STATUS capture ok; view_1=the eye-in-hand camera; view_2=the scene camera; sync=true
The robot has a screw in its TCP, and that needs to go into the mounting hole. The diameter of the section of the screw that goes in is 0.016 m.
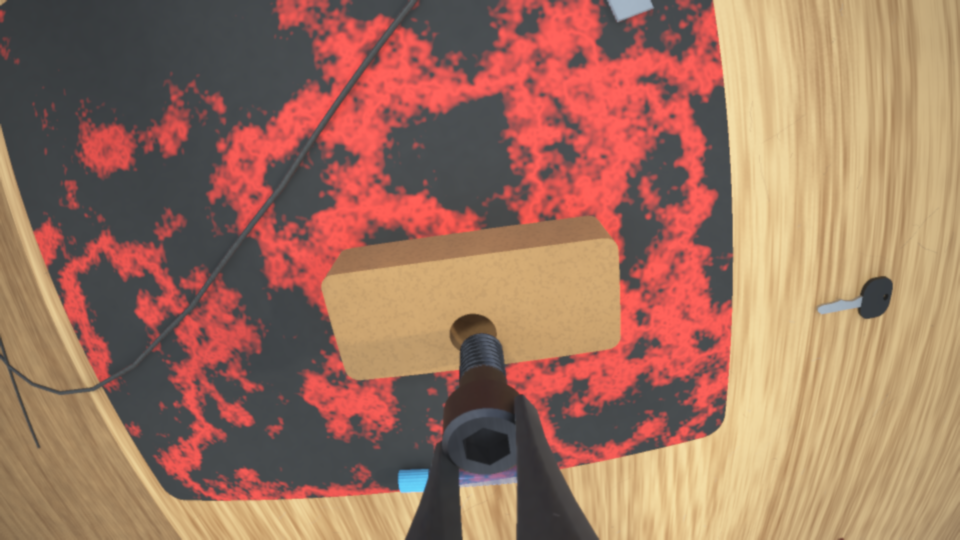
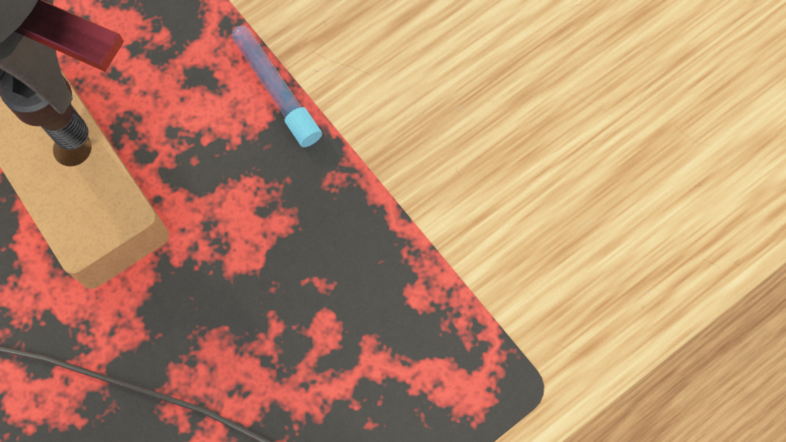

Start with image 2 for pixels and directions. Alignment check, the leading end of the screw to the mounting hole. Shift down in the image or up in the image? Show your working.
Leading end at (71, 134), mounting hole at (72, 148)
Gap along the axis ≈ 6.5 mm
Pushed straight in, it lands at (76, 140)
Its miss has a component of 8.3 px up in the image
Scale that way ≈ 2.08 px/mm
Offset = 8.3 / 2.08 = 4.0 mm
Answer: Down
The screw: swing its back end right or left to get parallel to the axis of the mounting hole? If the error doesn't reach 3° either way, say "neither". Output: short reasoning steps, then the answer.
Leading end at (71, 134)
30 mm back along its center line: (47, 105)
If it were straight, that would be at (48, 106)
The difference has a component of 1.0 px left
At about 2.39 px/mm, that's 1.0 / 2.39 = 0.4 mm
Its back end leans asin(0.4 / 30) = 1° that way, so its leading end points right
Answer: neither
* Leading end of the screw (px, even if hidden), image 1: (481, 351)
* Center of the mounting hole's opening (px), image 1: (473, 334)
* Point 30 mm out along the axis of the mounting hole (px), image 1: (473, 381)
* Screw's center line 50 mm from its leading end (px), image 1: (486, 442)
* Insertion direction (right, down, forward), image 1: [0.00, -0.38, 0.93]
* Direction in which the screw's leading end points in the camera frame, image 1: [-0.01, -0.37, 0.93]
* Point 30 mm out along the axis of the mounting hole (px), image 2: (49, 121)
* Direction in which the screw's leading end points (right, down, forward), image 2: [0.04, 0.32, 0.95]
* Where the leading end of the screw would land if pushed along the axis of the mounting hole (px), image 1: (480, 341)
